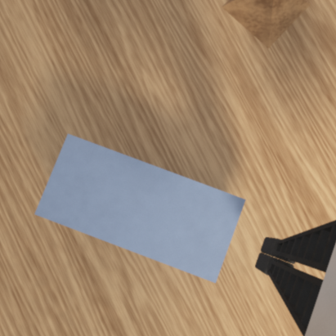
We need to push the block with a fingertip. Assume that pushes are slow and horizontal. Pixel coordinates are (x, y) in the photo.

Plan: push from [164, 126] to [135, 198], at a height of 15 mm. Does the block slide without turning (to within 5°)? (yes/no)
no
